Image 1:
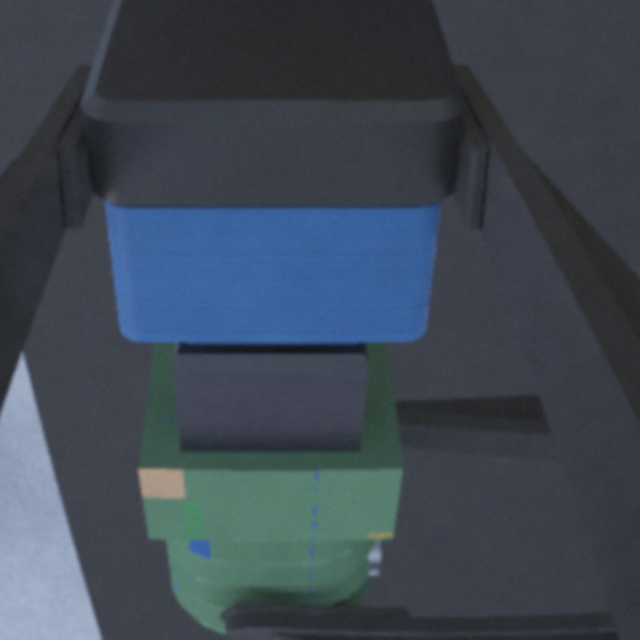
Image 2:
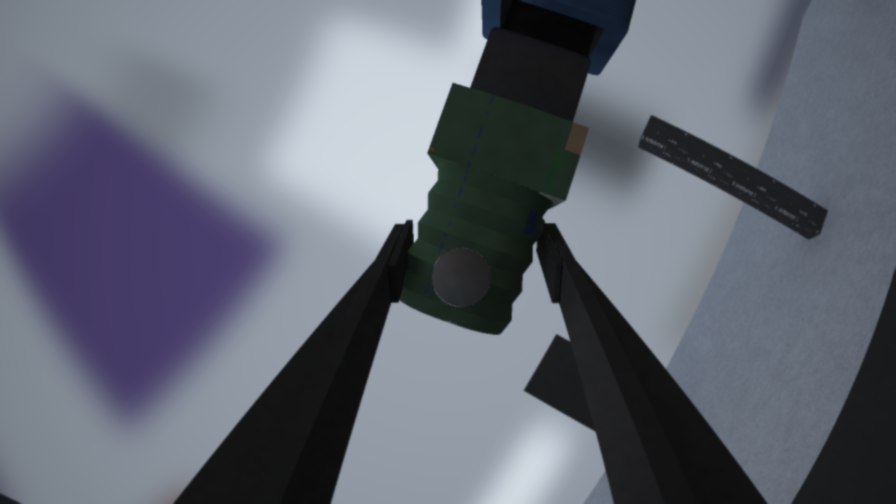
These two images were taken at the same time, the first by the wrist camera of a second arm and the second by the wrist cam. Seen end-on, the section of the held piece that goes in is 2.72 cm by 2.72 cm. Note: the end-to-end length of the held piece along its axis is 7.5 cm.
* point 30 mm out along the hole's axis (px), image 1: [273, 390]
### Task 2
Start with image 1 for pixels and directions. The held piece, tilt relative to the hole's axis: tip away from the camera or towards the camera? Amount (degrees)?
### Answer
0°
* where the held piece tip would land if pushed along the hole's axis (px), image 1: [270, 247]
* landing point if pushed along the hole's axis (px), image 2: [546, 32]
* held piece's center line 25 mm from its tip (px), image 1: [270, 407]
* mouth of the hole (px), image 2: [547, 32]
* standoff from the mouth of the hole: 8.9 mm
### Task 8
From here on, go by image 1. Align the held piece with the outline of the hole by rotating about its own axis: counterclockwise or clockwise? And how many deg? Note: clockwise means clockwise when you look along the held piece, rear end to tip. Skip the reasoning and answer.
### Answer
0°
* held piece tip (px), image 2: [537, 58]
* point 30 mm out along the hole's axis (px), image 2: [516, 125]
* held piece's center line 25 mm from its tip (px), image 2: [511, 138]
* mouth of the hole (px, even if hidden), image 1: [273, 245]
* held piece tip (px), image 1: [270, 293]
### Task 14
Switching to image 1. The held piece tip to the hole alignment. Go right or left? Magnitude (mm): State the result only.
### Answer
0.4 mm right
